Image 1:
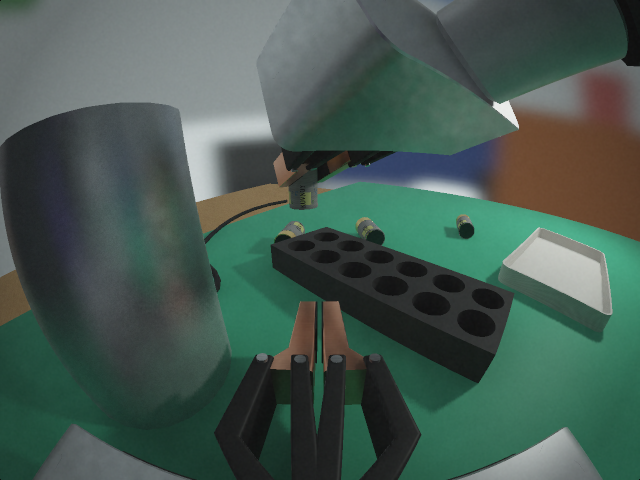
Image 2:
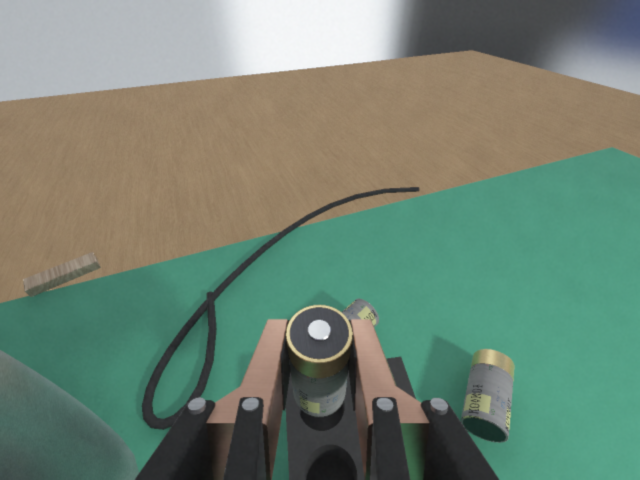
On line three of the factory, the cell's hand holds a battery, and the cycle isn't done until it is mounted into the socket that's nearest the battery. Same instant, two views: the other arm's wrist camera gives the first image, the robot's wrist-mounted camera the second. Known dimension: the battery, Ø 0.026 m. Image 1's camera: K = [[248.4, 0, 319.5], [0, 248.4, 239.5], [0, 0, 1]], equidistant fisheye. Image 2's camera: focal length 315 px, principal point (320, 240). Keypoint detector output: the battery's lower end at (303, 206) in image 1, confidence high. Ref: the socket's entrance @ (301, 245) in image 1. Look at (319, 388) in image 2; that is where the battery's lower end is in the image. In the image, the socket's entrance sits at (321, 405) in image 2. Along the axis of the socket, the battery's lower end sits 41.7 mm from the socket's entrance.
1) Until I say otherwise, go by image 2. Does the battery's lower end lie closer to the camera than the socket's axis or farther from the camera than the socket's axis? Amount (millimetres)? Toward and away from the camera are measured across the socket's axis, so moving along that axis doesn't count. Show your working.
Image 2: tip at (319, 388), socket at (321, 405)
Image 1: tip at (303, 206), socket at (301, 245)
Let g be the gap along the axis, d the offset away from image 2's camera, and s the offset to the right in image 2
s ≈ -1.0 mm
In image 2 it looks 7.3 mm out along the axis: 0.36 g + 0.93 d + 0.01 s = 7.3
In image 1 it looks 35.3 mm out along the axis: 0.92 g + 0.34 d + 0.2 s = 35.3
Solving: g = 41.6 mm, d = -8.3 mm
Answer: Closer, 8.3 mm
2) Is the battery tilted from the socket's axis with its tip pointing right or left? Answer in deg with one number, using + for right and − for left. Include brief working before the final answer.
Tip at (319, 388)
50 mm back along its center line: (319, 331)
If it were straight, that would be at (318, 332)
The difference has a component of 1.0 px right
At about 2.55 px/mm, that's 1.0 / 2.55 = 0.4 mm
Its rear end leans asin(0.4 / 50) = 0° that way
Answer: 0
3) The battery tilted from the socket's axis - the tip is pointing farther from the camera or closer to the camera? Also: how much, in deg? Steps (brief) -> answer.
If it were straight, the battery would be seen about 23° from end-on
It's seen about 24° from end-on
Its rear end leans 24 - 23 = 1° farther from the camera, so its tip points closer to the camera
Answer: Closer, 1 degree
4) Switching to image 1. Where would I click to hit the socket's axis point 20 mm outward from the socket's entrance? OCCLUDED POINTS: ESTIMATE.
(300, 226)
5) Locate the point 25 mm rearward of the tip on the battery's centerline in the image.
(302, 179)
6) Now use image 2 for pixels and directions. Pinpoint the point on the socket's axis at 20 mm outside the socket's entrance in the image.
(321, 390)
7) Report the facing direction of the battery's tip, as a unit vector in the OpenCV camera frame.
[0.00, 0.76, 0.65]
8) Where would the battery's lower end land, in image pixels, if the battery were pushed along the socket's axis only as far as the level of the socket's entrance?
(320, 420)
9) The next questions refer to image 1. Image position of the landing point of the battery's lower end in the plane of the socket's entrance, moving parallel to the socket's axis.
(304, 248)
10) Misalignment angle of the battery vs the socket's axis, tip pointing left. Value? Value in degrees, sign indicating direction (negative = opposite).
0
